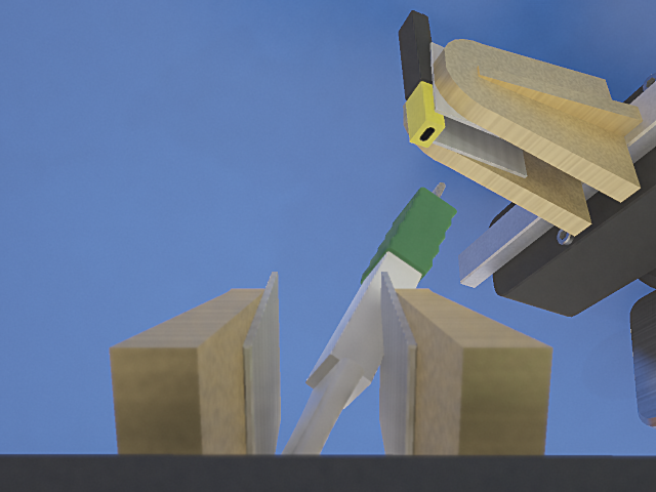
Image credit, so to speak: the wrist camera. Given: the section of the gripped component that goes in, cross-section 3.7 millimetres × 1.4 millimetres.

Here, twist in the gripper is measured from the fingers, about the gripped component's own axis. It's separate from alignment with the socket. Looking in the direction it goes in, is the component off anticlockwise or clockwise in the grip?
clockwise
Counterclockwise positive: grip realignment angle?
+27°
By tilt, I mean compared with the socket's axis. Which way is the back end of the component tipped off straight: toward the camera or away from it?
The back end is tipped toward the camera.
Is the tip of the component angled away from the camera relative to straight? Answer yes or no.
yes
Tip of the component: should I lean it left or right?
Left.
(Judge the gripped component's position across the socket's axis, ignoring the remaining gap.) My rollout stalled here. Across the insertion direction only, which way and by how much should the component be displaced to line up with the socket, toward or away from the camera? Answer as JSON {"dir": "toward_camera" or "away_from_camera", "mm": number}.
{"dir": "toward_camera", "mm": 1}
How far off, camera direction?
1 mm too far from the camera.
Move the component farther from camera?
No
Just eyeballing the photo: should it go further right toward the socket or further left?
It should go further left.
